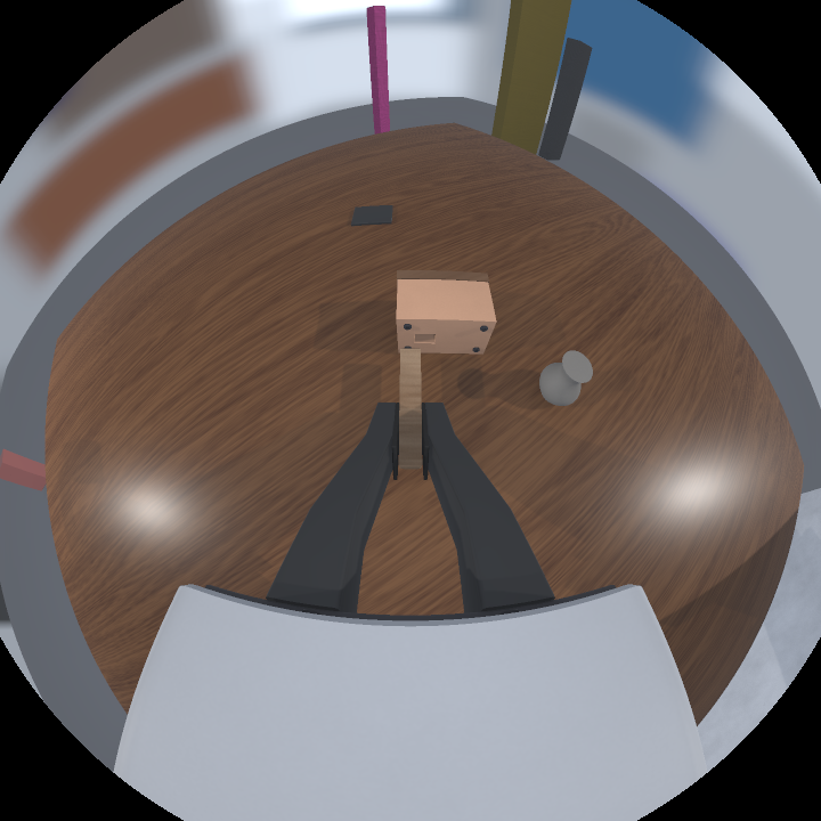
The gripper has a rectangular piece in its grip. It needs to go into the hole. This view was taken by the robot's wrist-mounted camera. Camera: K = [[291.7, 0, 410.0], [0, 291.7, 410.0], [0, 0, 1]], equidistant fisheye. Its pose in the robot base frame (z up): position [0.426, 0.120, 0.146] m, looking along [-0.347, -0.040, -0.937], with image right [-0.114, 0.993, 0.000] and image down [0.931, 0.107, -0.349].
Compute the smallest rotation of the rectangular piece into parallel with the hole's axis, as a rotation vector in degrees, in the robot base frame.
[0, 0, 0]
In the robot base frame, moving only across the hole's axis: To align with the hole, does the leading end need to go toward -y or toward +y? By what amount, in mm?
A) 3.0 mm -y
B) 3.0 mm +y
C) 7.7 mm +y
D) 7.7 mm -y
C
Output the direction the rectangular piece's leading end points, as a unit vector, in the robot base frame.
[-0.99, -0.11, 0.00]
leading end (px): (410, 351)
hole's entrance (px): (424, 338)
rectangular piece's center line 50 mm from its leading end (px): (410, 447)
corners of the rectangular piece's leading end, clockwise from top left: (401, 348), (419, 348), (418, 354), (402, 354)
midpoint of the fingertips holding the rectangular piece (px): (410, 417)
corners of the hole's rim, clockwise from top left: (414, 334), (435, 334), (434, 343), (414, 343)
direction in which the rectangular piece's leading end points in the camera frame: [0.00, -0.94, 0.35]
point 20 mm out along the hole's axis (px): (425, 371)
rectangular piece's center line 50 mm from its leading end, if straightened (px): (410, 447)
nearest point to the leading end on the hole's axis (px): (425, 353)
